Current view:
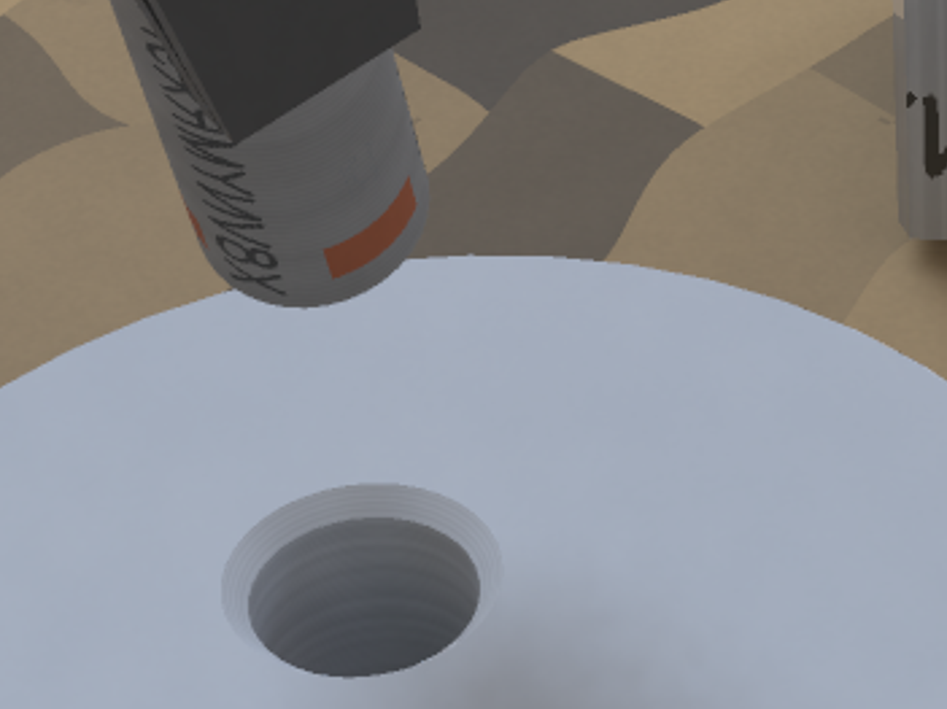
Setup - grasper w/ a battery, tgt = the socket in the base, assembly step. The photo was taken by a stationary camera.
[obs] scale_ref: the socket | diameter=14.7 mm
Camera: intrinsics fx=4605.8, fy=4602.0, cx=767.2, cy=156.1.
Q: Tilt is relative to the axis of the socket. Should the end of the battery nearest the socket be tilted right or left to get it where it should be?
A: left
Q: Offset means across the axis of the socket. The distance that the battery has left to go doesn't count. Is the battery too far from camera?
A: Yes
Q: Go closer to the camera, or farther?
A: Closer.
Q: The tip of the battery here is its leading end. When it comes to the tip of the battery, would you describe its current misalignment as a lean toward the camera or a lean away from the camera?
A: Away
